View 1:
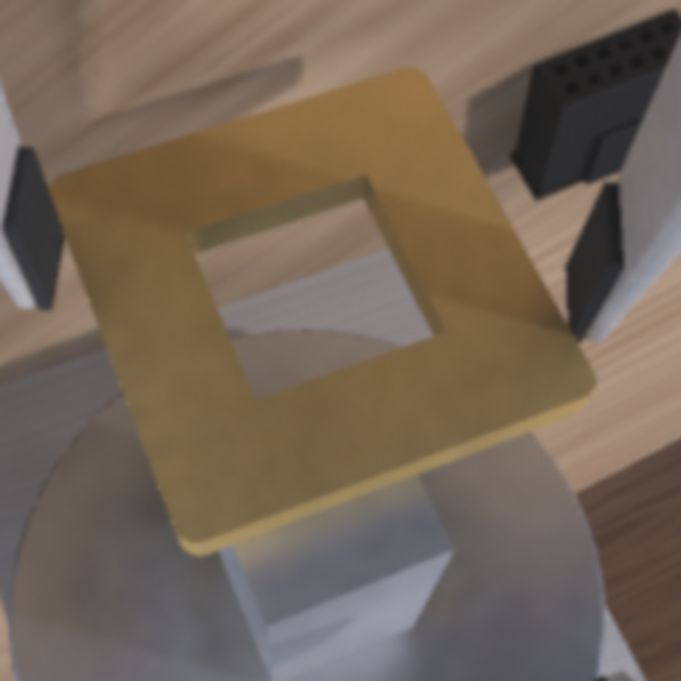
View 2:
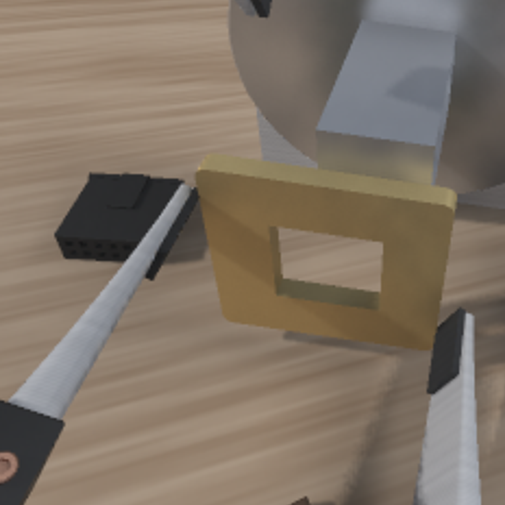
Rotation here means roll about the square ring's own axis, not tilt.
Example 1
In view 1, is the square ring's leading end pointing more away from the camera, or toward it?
away

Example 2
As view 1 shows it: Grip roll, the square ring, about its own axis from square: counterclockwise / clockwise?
counterclockwise

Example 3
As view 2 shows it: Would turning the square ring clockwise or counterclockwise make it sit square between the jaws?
clockwise

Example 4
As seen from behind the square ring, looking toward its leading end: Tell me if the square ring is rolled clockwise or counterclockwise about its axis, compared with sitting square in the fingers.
counterclockwise
